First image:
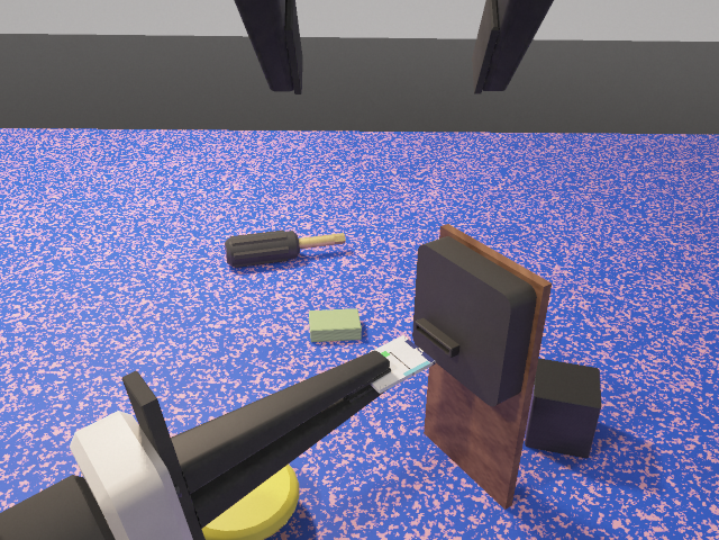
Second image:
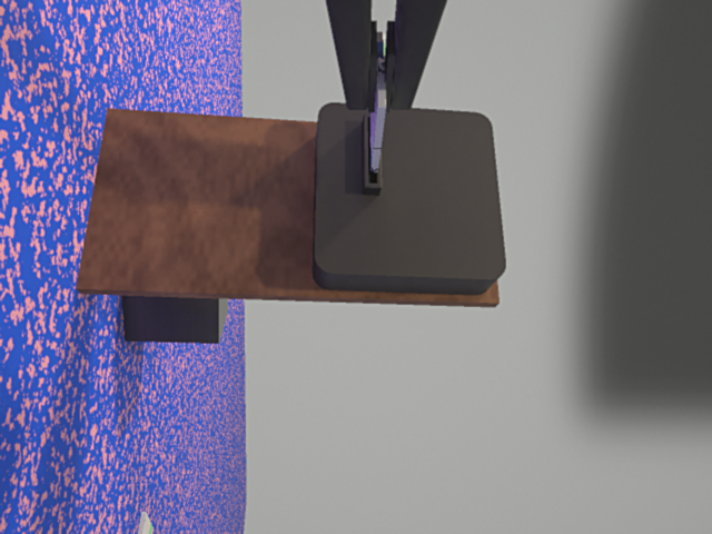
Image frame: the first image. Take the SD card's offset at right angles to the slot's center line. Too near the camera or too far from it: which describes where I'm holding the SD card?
Too near the camera.
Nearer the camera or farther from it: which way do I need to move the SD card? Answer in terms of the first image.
Farther from it.
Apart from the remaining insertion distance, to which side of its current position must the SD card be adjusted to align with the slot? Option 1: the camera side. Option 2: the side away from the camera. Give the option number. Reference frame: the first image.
2
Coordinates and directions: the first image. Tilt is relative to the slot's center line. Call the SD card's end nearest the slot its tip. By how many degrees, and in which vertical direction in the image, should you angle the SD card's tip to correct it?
4° down
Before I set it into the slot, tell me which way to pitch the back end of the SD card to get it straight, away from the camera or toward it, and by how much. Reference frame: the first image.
Toward the camera by 4°
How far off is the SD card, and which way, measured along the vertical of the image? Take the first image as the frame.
2 mm toward the bottom
